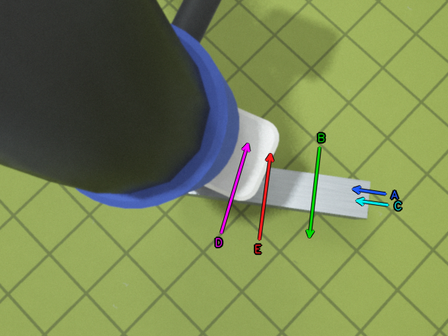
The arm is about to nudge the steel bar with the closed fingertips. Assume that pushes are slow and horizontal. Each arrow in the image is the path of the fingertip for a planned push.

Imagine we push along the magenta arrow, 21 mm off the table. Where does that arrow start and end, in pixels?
From [221, 232] to [247, 144]

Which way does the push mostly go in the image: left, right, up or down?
up

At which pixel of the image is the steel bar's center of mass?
[270, 188]

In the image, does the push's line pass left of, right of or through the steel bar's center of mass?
Left of it

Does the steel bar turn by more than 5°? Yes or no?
Yes
